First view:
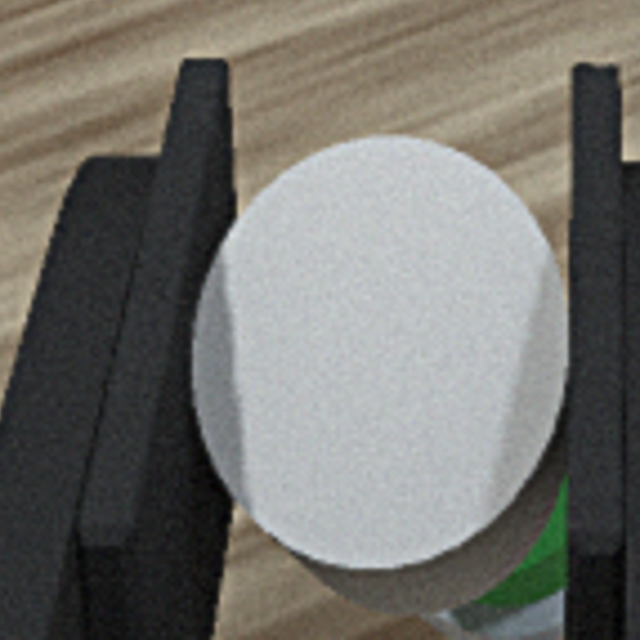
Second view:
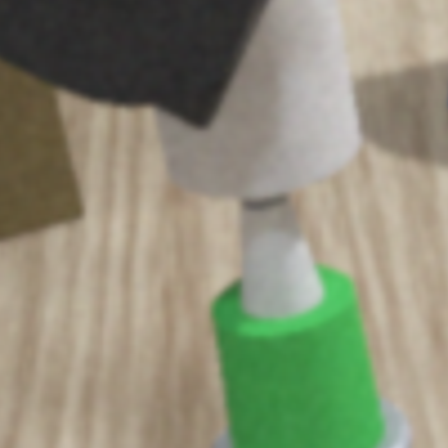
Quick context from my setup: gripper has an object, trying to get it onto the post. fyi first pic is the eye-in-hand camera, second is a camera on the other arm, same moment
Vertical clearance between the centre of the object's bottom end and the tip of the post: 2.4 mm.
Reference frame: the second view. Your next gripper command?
Move the object 0.7 mm left and 3.5 mm towards the camera. Then push it straight on.
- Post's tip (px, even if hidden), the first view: (485, 421)
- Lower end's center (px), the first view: (417, 430)
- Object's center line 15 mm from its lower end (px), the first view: (400, 389)
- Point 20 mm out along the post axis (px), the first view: (459, 365)
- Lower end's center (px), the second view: (264, 155)
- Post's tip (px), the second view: (264, 198)
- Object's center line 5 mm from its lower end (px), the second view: (253, 102)
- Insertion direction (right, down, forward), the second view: [0.09, 0.87, 0.48]
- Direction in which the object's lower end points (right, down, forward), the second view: [0.10, 0.86, 0.51]
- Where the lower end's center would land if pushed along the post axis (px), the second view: (269, 180)
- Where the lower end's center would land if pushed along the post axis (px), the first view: (420, 435)
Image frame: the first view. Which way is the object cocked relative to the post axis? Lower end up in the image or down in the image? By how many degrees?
0 degrees
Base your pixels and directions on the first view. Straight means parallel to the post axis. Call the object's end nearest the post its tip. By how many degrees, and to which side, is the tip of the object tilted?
2° to the left
